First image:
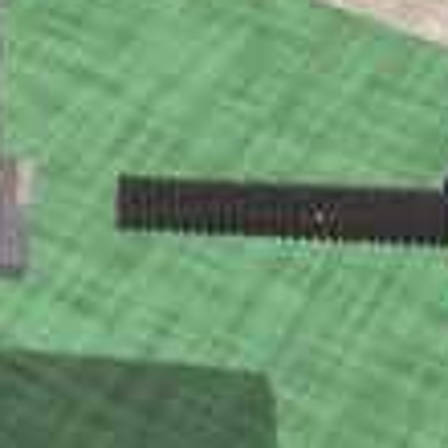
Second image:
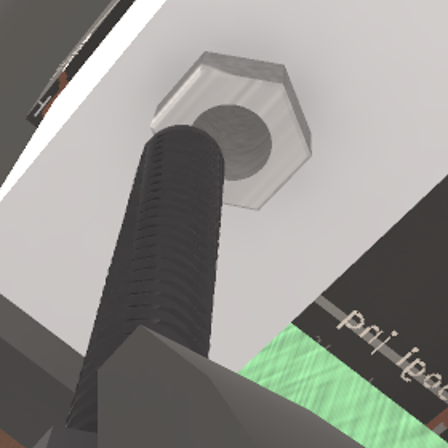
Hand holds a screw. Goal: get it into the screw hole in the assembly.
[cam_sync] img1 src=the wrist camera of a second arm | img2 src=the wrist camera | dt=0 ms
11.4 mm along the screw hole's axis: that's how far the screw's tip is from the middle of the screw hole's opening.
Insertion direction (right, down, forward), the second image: [0.19, -0.32, 0.93]
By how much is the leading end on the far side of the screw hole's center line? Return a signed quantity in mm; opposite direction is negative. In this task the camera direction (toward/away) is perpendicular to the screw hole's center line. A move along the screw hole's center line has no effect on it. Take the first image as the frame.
-3.3
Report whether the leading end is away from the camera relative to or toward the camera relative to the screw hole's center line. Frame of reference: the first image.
Toward
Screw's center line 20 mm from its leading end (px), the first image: (274, 210)
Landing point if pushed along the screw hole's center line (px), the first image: (32, 195)
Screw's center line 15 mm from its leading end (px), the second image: (169, 236)
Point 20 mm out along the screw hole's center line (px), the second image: (214, 238)
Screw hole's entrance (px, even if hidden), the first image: (29, 220)
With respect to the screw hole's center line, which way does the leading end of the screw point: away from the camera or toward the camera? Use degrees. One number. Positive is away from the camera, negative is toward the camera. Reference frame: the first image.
-2
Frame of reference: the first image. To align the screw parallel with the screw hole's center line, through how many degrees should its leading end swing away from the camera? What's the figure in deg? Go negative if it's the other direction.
2
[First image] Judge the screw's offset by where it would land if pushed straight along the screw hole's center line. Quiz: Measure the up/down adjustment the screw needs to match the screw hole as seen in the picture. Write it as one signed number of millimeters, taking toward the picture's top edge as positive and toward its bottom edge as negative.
-3.4 mm
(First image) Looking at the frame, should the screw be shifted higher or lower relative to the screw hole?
Lower
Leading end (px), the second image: (183, 161)
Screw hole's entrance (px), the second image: (229, 143)
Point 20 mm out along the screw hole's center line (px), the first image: (181, 233)
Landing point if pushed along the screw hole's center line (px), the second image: (195, 115)
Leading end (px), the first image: (119, 202)
